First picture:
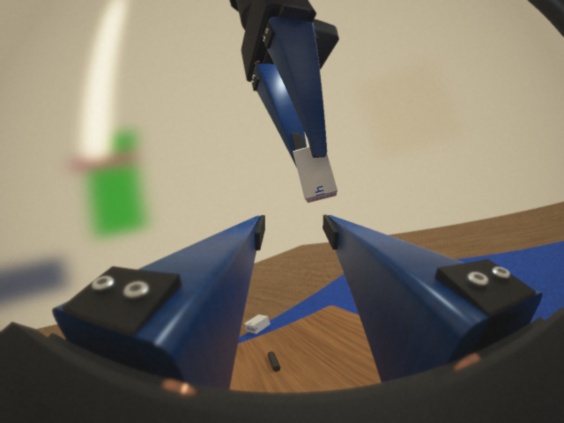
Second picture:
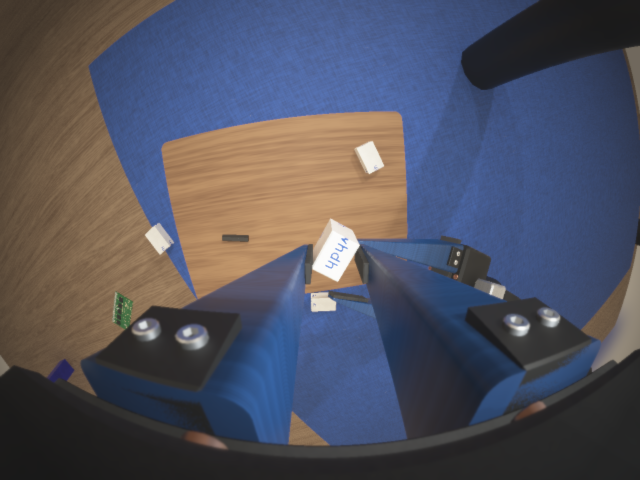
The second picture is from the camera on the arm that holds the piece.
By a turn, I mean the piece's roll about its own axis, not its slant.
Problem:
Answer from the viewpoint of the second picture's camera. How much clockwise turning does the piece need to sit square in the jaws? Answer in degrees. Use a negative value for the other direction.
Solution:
-29
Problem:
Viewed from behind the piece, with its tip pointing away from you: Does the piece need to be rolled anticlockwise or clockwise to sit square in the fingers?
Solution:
anticlockwise
